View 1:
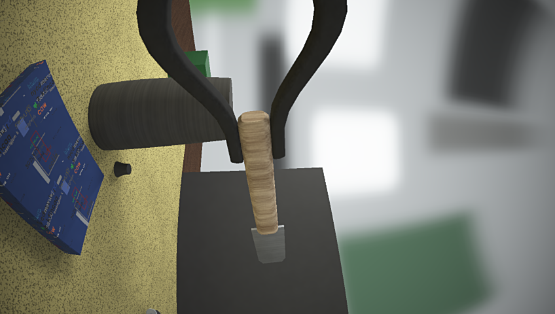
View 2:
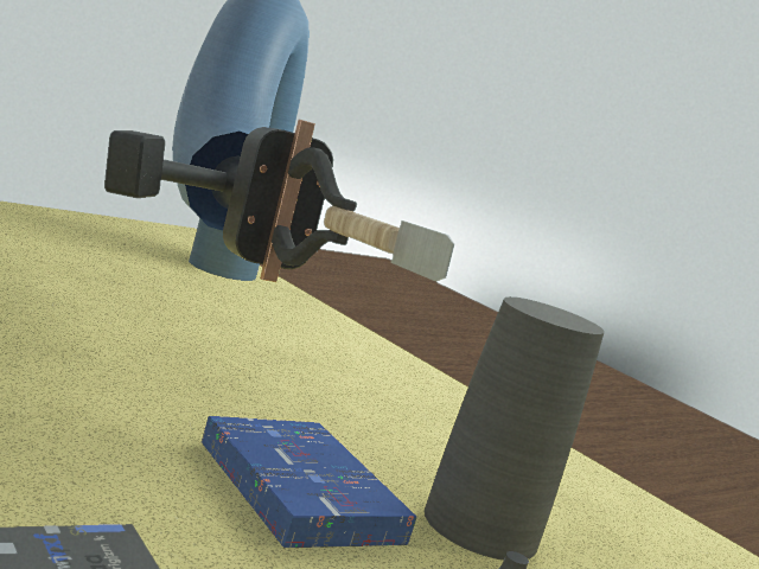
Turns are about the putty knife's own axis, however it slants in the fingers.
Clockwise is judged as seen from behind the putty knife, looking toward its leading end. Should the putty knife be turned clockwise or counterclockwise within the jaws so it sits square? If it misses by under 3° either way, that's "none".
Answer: none
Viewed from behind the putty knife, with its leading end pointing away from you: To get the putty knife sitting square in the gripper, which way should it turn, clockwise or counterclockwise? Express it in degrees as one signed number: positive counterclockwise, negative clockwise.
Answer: 1
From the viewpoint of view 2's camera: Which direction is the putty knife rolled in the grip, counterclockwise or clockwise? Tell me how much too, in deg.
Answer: 1° counterclockwise
